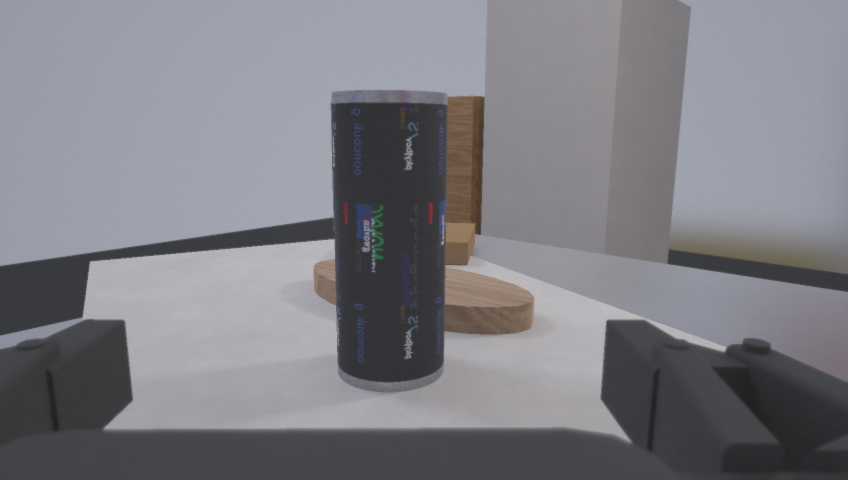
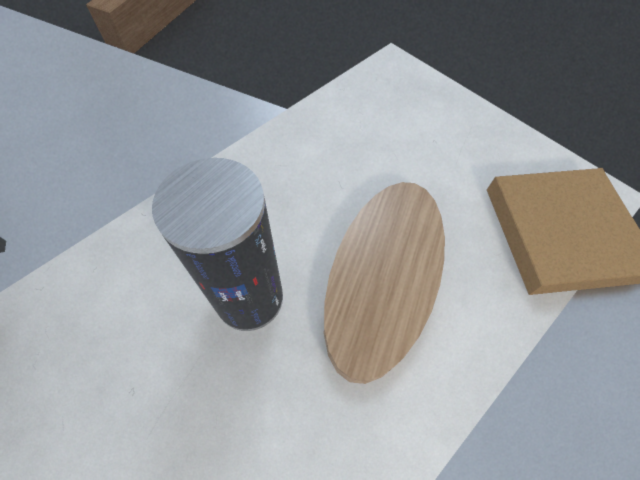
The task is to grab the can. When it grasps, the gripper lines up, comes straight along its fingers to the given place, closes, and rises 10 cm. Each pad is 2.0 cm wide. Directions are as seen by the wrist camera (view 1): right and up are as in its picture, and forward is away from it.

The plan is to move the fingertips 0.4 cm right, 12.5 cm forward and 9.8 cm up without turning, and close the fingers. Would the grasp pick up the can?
Yes

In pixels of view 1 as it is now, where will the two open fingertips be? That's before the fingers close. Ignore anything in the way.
(284, 81) and (523, 83)
